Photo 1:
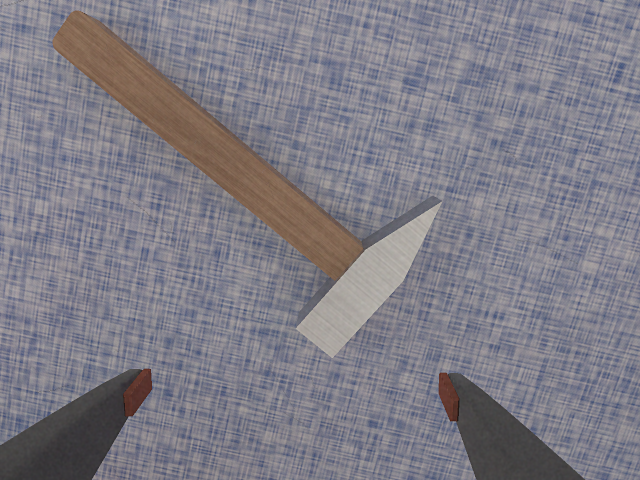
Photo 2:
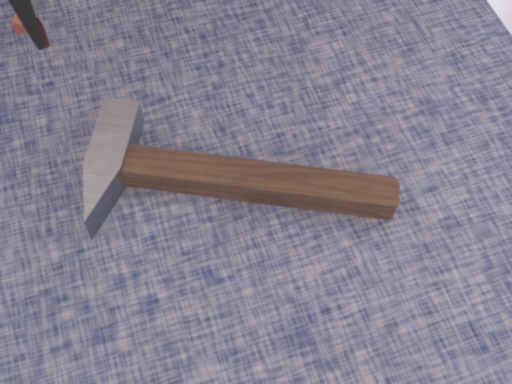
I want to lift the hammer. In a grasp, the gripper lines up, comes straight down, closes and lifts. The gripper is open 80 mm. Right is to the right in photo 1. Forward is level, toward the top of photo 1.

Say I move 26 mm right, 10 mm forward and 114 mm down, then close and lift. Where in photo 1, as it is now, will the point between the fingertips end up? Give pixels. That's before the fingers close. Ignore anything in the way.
(364, 255)

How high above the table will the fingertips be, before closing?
12 mm

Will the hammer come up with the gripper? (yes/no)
yes
